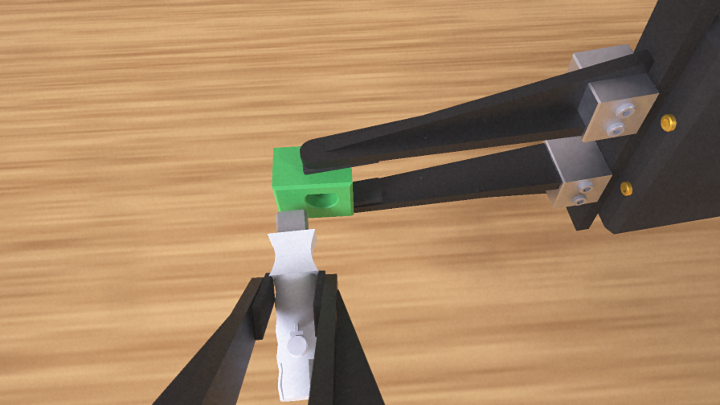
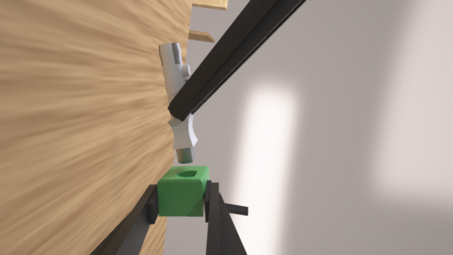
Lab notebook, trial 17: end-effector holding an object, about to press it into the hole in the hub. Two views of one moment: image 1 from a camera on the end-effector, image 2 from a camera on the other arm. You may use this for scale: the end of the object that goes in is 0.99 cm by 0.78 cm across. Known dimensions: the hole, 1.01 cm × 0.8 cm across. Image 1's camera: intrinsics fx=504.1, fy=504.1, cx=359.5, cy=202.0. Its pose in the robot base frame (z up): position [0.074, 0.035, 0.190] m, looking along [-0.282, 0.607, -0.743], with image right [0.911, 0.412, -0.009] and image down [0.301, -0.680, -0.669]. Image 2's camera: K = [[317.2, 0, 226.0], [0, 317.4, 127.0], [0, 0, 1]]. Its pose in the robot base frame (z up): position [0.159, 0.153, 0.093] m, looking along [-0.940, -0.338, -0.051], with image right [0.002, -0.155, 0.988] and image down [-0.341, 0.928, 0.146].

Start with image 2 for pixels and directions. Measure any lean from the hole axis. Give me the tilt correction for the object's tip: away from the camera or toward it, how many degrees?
Toward the camera, 2°
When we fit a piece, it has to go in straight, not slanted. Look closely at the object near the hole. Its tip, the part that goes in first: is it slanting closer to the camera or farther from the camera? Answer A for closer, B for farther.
B
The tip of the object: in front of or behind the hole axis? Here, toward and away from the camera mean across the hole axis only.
Behind
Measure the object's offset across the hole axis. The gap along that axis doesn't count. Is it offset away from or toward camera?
Away
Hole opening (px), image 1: (321, 199)
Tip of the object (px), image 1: (291, 214)
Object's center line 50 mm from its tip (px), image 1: (301, 381)
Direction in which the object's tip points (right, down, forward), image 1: [-0.11, -0.89, 0.44]
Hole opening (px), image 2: (188, 173)
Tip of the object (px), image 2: (188, 160)
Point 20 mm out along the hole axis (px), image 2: (187, 129)
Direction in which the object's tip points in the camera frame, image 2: [0.14, 0.97, 0.17]
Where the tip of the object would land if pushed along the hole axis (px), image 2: (188, 168)
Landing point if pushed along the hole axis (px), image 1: (292, 204)
